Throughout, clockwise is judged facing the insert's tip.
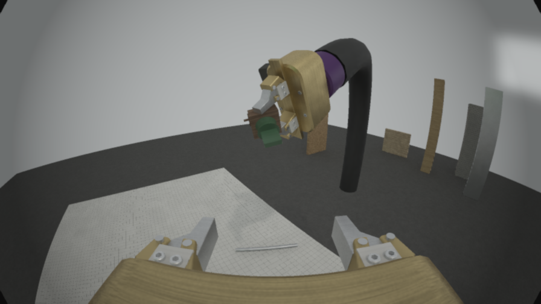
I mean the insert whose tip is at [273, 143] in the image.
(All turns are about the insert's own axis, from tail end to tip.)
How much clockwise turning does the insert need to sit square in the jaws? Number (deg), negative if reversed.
-10

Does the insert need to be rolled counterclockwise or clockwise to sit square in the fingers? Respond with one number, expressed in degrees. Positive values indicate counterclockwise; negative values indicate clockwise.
10
